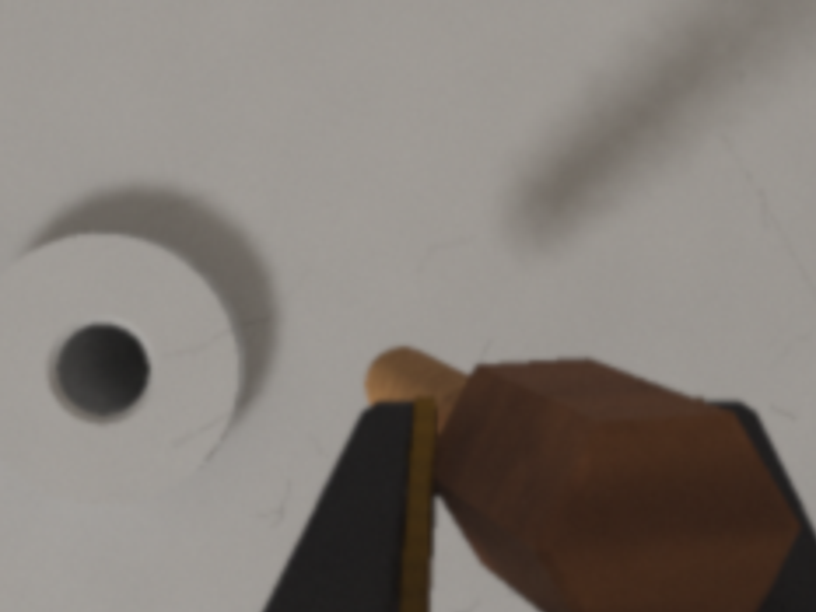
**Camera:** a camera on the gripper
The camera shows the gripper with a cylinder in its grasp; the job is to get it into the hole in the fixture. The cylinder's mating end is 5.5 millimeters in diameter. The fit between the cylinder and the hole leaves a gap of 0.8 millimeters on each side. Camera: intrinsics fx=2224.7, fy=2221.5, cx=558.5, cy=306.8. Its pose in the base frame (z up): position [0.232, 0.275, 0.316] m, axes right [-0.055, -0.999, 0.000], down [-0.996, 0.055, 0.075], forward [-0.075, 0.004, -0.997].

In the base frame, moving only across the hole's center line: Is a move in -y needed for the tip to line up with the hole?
No

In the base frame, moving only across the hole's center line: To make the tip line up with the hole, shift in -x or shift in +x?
+x

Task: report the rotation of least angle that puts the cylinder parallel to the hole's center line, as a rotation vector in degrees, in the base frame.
[-16, 2, 0]

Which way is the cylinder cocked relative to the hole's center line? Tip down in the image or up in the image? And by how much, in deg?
Up, 1 degree

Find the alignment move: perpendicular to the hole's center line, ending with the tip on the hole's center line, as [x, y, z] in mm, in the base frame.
[1.4, 23.5, 0.0]

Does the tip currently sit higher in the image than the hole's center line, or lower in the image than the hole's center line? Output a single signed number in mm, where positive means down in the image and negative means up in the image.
0

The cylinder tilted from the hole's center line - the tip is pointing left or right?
Left
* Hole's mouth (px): x=101, y=370
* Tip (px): x=401, y=383
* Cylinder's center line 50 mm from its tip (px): x=609, y=503
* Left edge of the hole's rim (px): x=55, y=370
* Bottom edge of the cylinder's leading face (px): x=401, y=421
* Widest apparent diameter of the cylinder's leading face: 76 px
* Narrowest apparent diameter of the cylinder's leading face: 73 px

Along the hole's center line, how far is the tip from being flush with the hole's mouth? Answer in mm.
Can't tell exactly when looking along the axis: roughly 0 to 19 mm. A look from the side would settle it.
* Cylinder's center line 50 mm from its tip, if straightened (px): x=330, y=492
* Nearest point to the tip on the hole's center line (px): x=76, y=382
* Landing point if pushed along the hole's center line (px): x=409, y=371
